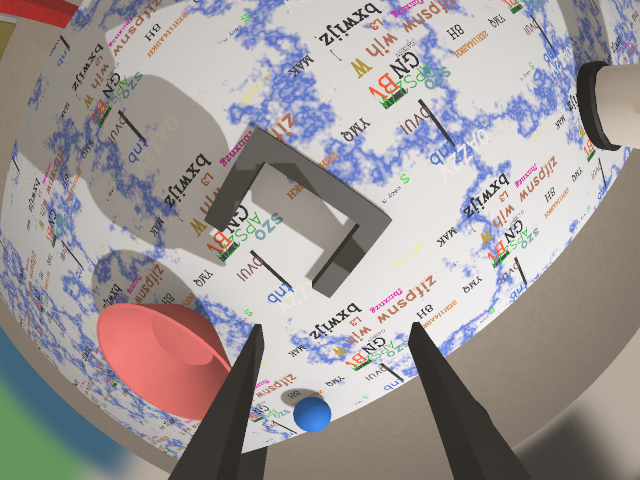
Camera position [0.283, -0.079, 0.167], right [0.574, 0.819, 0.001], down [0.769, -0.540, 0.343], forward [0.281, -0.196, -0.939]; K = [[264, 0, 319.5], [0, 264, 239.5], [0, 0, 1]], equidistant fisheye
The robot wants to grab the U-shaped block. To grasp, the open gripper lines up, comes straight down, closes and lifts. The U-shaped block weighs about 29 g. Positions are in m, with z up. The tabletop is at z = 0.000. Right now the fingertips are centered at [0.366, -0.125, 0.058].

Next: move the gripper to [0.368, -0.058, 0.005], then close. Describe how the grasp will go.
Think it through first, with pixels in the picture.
Open fingertips: [357, 237] and [464, 237]
Their height above the table: 0.005 m
Way in: a finger hits the U-shaped block at [354, 232].
Answer: A finger hits the U-shaped block on the way in.

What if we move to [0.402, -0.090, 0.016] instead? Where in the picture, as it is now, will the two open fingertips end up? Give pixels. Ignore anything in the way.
[346, 306] and [452, 301]

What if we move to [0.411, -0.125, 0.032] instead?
[312, 350] and [423, 345]

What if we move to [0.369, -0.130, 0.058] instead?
[259, 341] and [403, 340]

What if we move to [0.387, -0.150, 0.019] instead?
[265, 332] and [376, 332]

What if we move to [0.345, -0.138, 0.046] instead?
[226, 306] and [368, 308]

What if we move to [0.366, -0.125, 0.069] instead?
[259, 348] and [415, 345]

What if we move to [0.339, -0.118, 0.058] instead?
[237, 294] and [399, 294]
